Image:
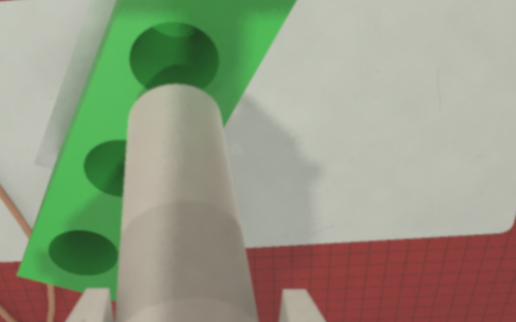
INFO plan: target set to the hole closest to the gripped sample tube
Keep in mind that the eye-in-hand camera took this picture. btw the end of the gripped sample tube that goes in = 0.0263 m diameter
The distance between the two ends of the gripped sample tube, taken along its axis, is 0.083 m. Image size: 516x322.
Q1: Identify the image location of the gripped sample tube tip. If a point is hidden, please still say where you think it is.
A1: (174, 119)

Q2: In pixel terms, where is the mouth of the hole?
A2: (174, 61)

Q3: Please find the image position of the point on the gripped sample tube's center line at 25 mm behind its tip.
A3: (178, 187)

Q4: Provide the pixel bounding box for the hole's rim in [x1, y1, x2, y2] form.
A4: [129, 22, 219, 97]

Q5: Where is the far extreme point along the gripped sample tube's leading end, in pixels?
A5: (172, 150)

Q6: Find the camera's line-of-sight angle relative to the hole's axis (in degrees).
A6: 34

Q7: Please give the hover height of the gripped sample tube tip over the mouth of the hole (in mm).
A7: 14.2

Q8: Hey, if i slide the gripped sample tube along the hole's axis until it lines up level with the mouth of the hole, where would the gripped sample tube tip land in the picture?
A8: (176, 89)

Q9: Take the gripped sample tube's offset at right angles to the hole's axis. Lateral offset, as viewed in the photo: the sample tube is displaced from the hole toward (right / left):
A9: Right

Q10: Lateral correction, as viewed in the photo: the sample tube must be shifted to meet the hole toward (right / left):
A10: Left

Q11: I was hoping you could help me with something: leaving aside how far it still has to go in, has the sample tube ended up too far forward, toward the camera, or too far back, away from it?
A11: back

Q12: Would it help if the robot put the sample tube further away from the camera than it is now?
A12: No

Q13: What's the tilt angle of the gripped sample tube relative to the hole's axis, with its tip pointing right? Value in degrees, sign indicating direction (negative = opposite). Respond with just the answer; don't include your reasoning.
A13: -5

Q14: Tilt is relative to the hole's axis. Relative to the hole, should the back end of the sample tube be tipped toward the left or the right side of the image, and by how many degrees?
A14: Toward the left side, 5 degrees
